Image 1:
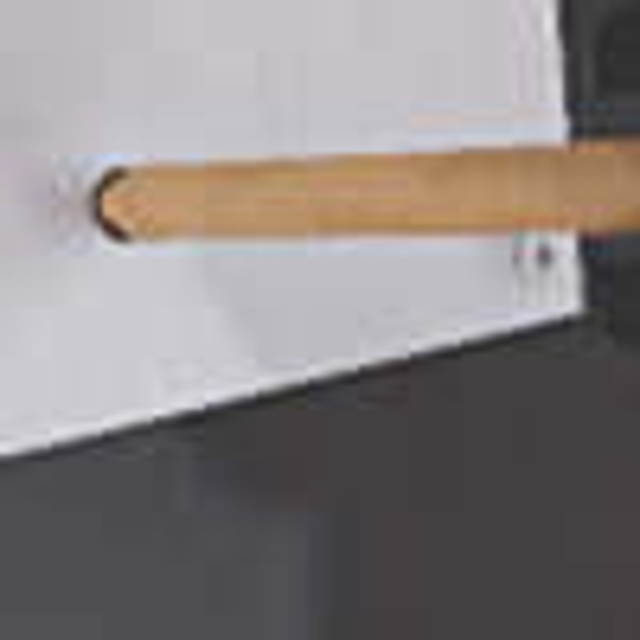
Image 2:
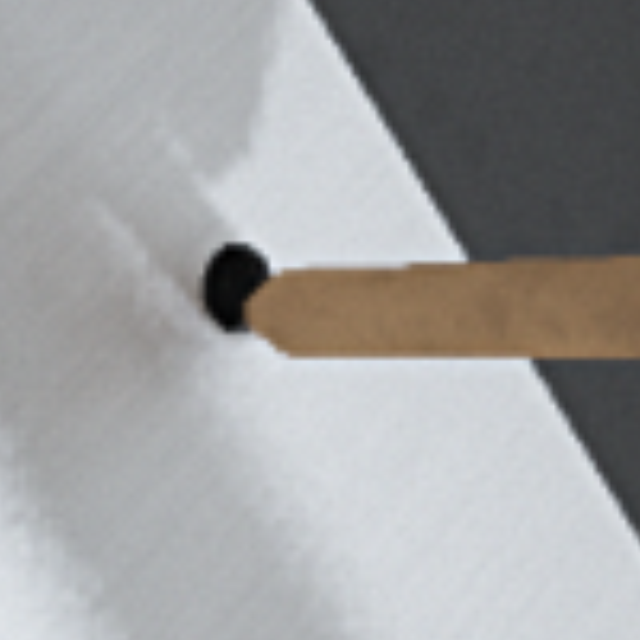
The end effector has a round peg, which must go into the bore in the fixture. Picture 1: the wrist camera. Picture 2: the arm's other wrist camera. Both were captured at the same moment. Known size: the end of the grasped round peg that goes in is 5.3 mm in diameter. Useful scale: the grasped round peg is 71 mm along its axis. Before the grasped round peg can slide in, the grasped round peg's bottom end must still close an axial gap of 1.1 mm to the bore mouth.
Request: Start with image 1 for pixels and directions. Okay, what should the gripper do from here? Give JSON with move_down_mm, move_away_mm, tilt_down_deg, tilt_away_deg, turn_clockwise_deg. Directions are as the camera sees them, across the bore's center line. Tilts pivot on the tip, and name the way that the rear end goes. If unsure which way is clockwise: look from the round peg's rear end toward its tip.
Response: {"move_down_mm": 0.0, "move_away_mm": 1.8, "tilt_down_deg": 2, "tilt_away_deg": -2, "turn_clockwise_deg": 0}
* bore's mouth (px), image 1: (124, 204)
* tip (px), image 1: (113, 204)
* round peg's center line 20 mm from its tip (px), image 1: (309, 197)
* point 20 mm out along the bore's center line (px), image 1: (310, 208)
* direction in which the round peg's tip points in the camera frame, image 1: [-0.74, 0.02, 0.67]
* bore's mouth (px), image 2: (238, 287)
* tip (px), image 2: (261, 312)
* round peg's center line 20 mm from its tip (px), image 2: (477, 310)
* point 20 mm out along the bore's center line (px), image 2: (465, 287)
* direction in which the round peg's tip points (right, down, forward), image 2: [-0.69, 0.01, 0.73]
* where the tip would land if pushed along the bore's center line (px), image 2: (250, 312)
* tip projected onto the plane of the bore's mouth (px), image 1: (104, 204)
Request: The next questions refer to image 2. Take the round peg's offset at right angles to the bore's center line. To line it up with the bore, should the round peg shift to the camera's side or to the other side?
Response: the camera's side
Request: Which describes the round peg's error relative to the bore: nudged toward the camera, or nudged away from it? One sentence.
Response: It's nudged away from the camera.
